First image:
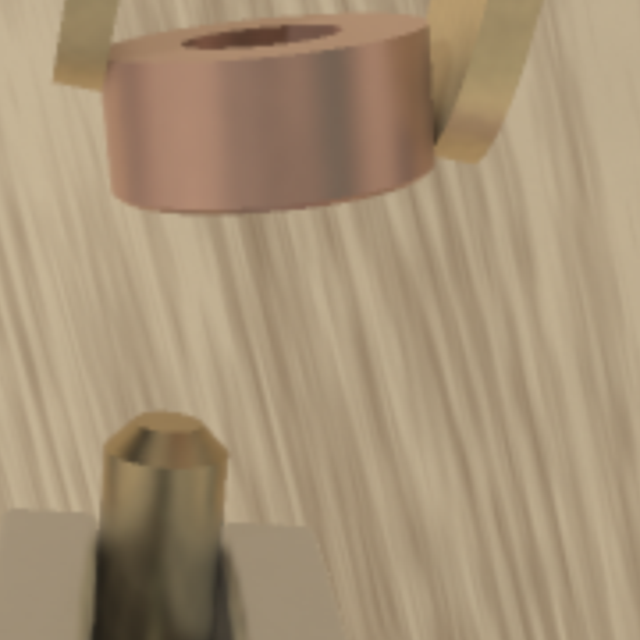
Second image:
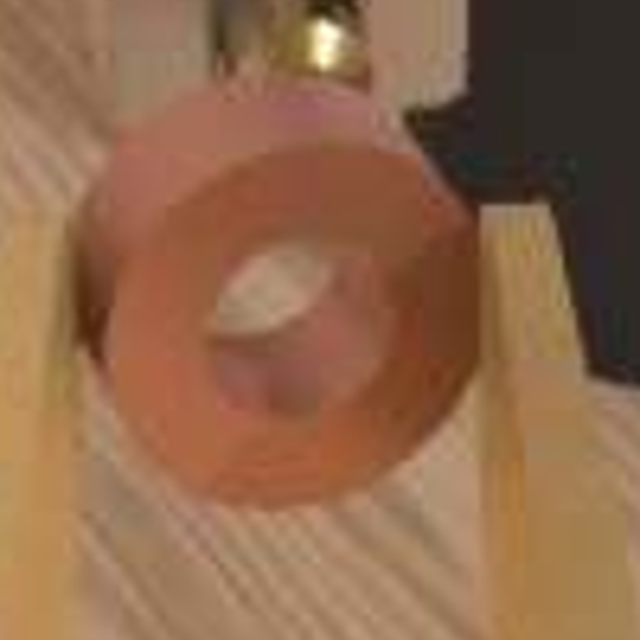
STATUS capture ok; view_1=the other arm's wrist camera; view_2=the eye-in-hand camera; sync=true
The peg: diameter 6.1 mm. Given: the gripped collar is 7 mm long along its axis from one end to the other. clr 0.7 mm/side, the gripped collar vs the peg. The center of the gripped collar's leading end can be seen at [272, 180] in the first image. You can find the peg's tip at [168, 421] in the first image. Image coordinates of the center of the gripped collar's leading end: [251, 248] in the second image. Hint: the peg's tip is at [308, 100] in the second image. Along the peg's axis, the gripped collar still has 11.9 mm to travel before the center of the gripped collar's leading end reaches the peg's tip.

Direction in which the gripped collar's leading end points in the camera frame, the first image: [0.10, 0.95, 0.30]
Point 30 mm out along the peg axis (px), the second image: [439, 476]
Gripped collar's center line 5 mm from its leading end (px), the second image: [289, 308]
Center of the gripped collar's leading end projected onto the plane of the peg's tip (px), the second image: [214, 117]
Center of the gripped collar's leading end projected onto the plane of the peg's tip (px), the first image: [251, 424]
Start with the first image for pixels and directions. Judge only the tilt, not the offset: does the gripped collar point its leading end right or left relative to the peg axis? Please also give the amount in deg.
Right, 9.0°
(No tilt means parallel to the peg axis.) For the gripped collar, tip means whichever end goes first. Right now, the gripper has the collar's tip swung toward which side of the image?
Right
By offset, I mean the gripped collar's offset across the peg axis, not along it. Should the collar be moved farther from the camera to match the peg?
No
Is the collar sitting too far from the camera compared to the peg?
Yes
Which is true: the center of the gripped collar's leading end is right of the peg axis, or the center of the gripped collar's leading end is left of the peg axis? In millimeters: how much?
Right, 4 mm
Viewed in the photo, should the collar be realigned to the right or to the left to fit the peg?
Left
